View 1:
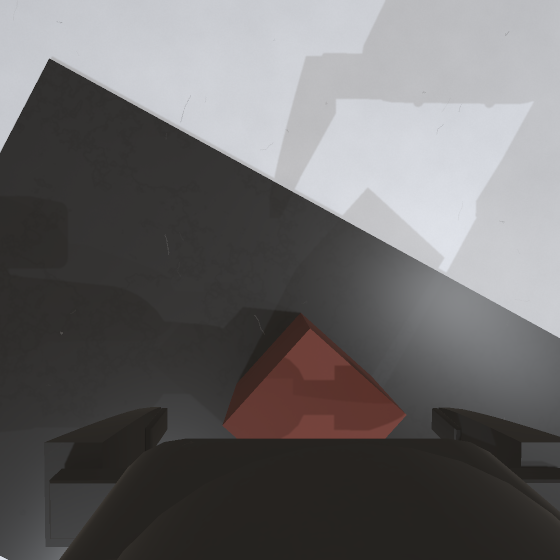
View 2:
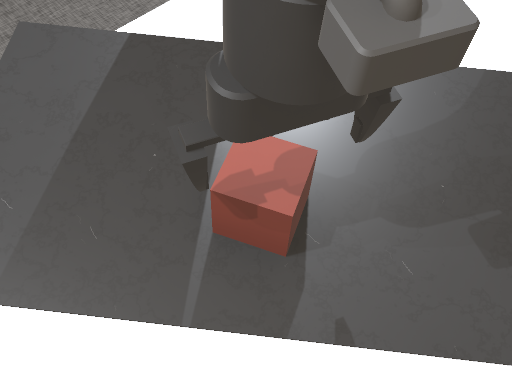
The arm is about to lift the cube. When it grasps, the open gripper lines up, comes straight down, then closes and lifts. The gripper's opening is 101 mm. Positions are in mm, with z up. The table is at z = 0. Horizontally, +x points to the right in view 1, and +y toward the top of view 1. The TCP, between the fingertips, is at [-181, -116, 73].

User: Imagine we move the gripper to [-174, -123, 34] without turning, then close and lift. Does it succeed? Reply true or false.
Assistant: true
